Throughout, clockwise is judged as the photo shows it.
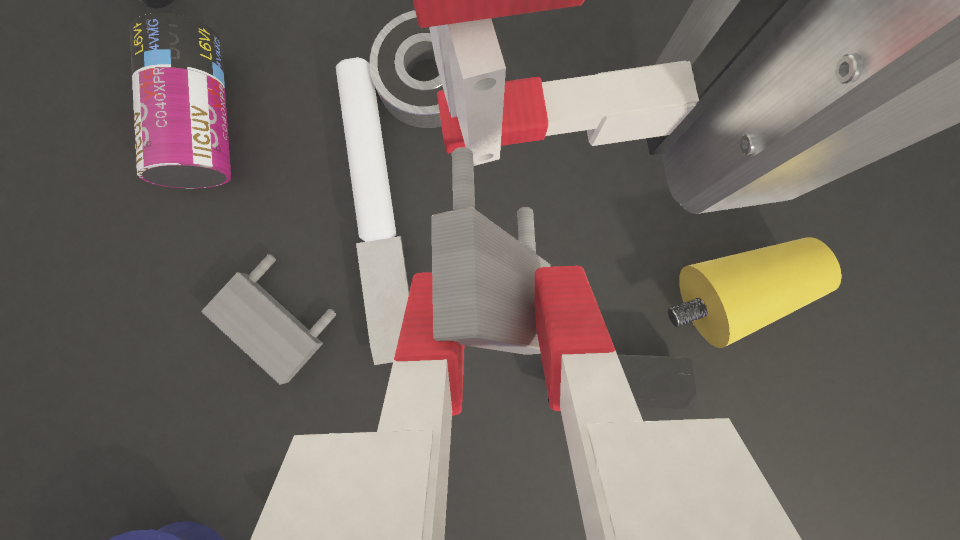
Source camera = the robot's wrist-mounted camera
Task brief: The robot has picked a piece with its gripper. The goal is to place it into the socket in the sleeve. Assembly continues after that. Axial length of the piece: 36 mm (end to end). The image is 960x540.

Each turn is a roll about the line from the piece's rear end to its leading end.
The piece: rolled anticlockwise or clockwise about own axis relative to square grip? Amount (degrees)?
anticlockwise, 22.8 deg
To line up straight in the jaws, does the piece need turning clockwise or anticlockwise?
clockwise
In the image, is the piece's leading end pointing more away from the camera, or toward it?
away
